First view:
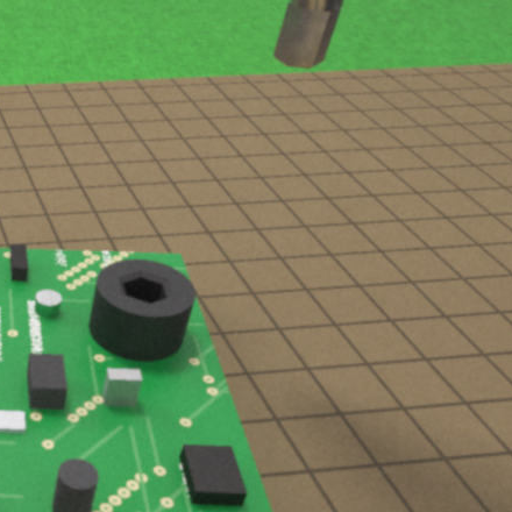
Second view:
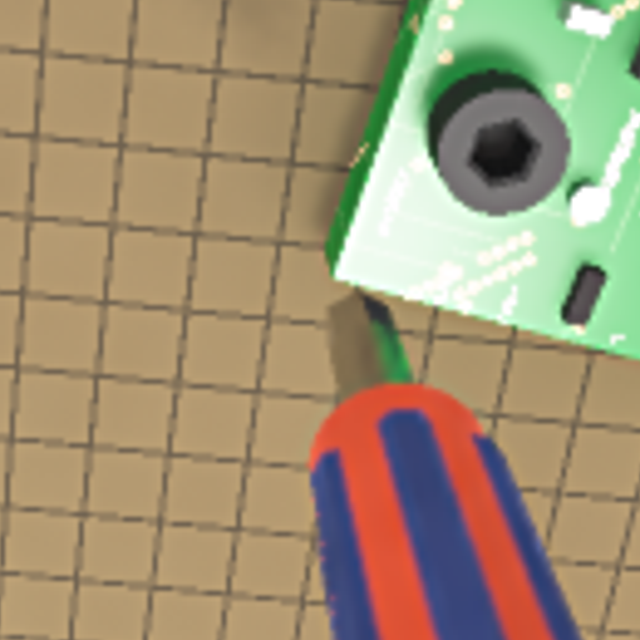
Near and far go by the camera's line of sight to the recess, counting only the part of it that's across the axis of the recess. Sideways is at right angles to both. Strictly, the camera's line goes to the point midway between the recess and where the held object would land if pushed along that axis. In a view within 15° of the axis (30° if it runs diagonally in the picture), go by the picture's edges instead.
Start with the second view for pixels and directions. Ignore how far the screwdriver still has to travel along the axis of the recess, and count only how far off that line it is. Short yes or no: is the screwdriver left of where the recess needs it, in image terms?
Yes
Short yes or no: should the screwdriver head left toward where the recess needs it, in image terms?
No
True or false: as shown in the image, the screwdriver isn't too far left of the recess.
False
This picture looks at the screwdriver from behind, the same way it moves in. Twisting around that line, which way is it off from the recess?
Counterclockwise.
